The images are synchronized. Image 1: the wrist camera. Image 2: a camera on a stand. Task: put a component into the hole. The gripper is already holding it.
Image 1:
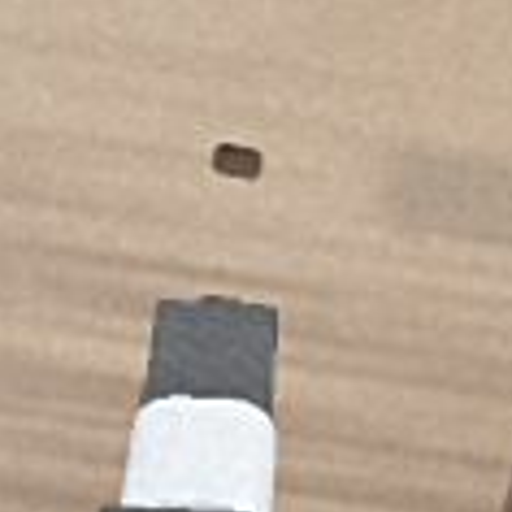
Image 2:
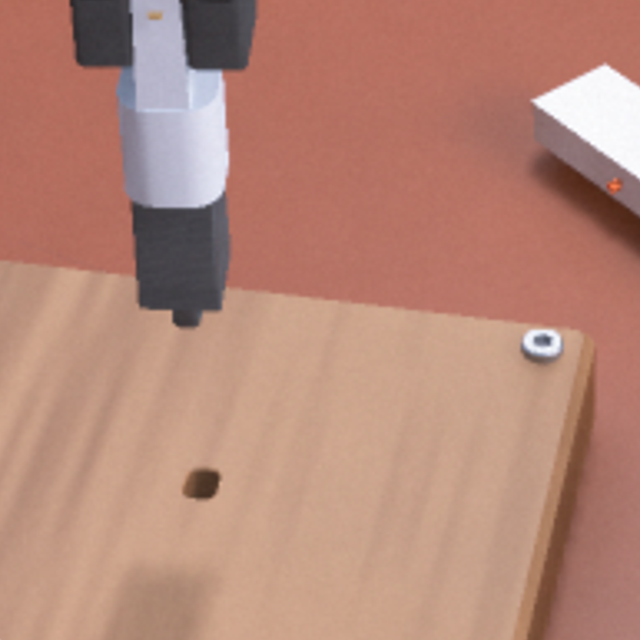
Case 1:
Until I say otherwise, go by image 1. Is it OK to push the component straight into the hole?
No. Twist the component 7° clockwise, as seen from its tail end. Then slide it straight in.
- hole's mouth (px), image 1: (237, 163)
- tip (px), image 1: (220, 309)
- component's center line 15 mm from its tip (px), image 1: (208, 415)
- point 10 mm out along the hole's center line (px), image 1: (231, 220)
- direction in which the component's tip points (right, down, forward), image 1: [0.00, -0.62, 0.78]
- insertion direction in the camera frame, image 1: [0.00, -0.62, 0.78]
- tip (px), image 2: (188, 315)
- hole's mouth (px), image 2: (201, 483)
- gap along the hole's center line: 24.2 mm
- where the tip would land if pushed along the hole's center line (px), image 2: (201, 483)
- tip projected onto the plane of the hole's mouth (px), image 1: (237, 163)
